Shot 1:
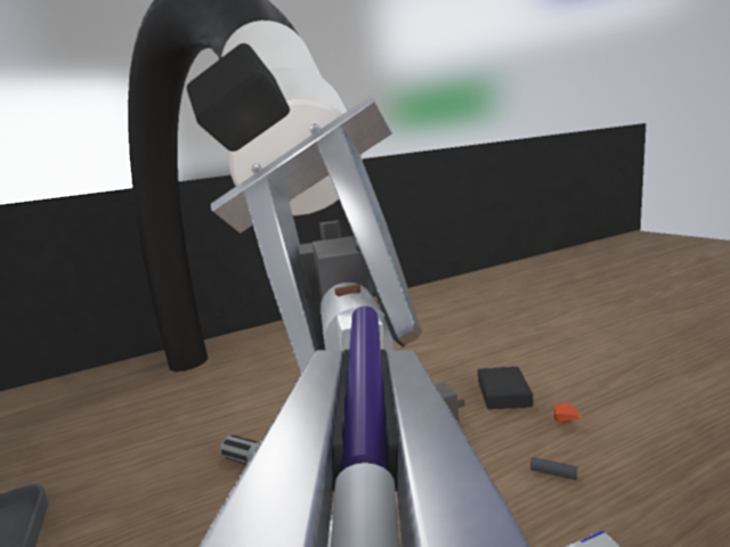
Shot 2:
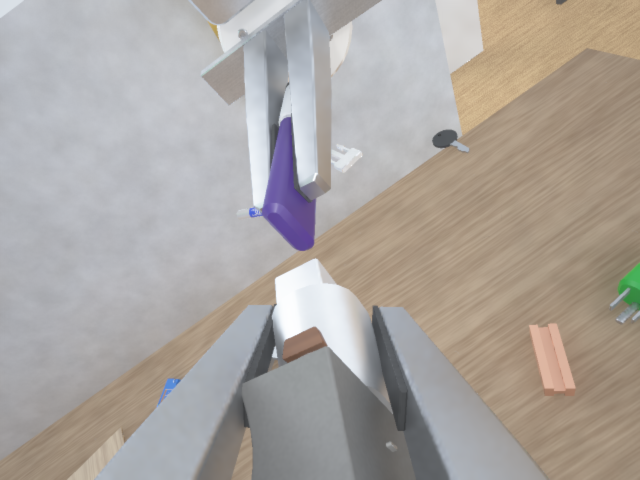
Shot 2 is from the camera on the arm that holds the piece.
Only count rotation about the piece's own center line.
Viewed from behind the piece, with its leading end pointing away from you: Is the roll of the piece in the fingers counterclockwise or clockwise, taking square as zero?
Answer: Counterclockwise

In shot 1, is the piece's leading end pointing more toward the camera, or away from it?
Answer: Toward

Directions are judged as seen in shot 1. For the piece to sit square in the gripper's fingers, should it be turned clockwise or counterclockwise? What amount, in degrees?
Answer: Counterclockwise, 28 degrees

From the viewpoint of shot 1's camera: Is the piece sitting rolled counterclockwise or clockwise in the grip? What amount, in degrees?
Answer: Clockwise, 28 degrees

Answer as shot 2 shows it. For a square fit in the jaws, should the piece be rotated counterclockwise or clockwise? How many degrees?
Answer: Clockwise, 28 degrees
